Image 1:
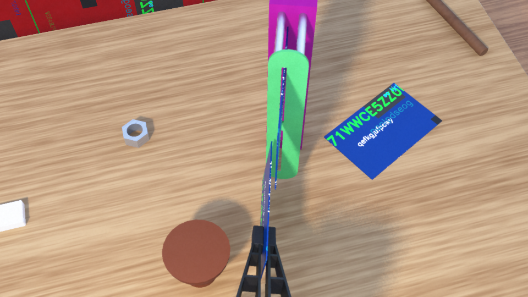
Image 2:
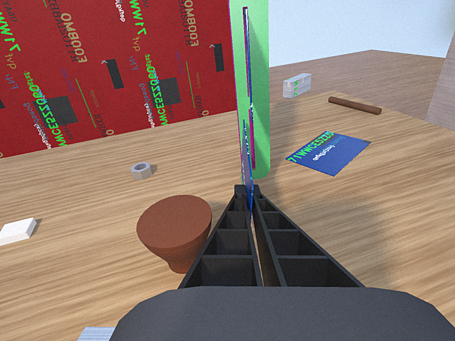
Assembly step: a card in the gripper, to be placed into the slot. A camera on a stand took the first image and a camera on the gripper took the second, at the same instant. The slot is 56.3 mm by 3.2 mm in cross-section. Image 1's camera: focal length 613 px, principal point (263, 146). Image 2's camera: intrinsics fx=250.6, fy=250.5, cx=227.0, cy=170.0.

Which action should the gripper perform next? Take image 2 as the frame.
Swing the card's rear end 2 degrees left, pivoting on its leading end. Roll it 6 degrees counterclockwise, as seen from its rear end. Shift the card 8 mm right and 5 mm closer to the camera. Then push it straight in.
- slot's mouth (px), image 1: (279, 152)
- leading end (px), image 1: (267, 161)
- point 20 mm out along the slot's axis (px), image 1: (277, 176)
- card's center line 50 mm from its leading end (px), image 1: (264, 224)
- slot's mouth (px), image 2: (252, 142)
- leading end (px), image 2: (242, 150)
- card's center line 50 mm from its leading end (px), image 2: (245, 187)
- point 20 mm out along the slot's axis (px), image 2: (253, 154)
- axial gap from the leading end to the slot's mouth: 5 mm
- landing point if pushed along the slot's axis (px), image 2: (242, 147)
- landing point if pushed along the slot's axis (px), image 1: (267, 155)
